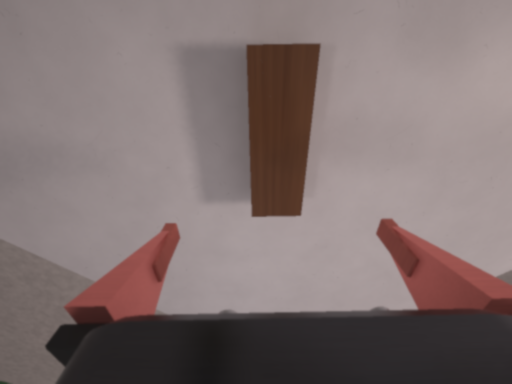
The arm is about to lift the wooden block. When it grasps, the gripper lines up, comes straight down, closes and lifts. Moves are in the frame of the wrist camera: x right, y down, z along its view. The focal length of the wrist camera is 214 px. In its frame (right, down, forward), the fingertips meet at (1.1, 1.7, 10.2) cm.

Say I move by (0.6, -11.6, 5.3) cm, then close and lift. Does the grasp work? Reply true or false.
true

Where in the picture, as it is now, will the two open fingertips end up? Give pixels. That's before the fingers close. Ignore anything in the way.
(213, 57) and (344, 54)

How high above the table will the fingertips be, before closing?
1.7 cm

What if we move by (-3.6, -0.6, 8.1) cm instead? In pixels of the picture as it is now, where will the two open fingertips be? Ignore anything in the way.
(171, 206) and (282, 204)

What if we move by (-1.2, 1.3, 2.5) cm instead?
(173, 244) and (333, 241)

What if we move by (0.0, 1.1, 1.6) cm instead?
(190, 244) and (361, 240)

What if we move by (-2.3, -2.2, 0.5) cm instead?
(137, 184) and (326, 180)

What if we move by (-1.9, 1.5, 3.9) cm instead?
(171, 242) and (314, 239)

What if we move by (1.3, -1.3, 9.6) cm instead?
(230, 198) and (332, 196)

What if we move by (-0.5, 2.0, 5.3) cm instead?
(198, 244) and (329, 242)
